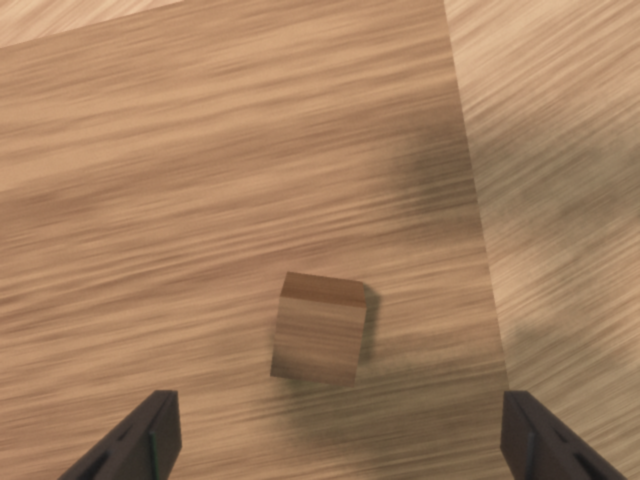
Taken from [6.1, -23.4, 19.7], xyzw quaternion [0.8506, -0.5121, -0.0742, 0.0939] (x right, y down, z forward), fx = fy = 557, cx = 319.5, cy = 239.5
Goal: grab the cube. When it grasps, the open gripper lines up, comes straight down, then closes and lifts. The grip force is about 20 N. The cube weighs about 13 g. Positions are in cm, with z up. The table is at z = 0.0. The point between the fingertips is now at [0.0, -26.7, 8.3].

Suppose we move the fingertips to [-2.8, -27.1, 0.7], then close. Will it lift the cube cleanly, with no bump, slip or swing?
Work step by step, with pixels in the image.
Open fingertips: [214, 371] and [410, 371]
Their height above the table: 0.7 cm
Way in: clear.
The fingers overlap it by 2.1 cm from their tips.
They meet a corner or a slope.
That's too steep for friction to hold.
Answer: No.
